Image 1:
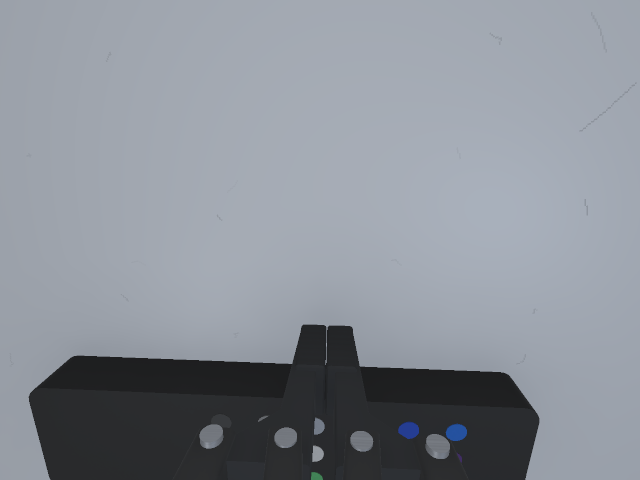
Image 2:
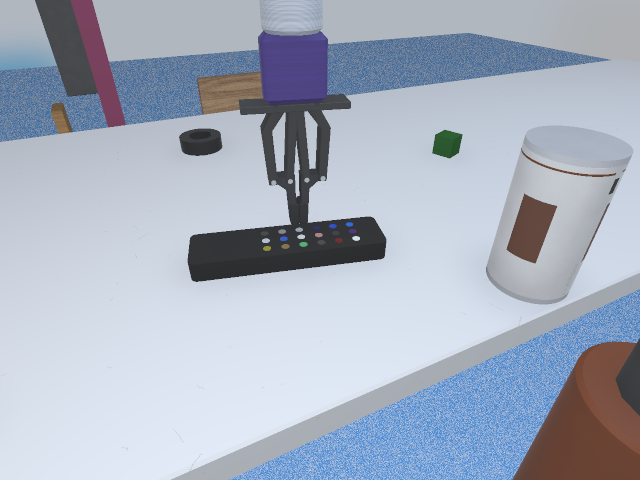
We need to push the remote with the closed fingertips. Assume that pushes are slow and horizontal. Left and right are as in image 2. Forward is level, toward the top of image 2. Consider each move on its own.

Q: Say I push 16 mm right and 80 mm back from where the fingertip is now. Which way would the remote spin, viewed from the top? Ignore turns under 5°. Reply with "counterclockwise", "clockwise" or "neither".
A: clockwise

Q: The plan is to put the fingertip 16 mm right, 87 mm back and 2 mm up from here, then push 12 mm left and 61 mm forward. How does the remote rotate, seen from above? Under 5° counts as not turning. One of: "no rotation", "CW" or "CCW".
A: CCW

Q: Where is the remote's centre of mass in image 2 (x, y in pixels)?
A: (288, 246)

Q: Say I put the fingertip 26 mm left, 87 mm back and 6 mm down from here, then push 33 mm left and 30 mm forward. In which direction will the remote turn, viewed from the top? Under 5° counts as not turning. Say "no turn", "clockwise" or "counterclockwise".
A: clockwise

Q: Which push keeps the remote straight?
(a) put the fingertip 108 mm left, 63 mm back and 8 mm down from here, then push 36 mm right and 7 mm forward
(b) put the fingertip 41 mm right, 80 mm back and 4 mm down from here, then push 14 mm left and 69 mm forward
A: (a)
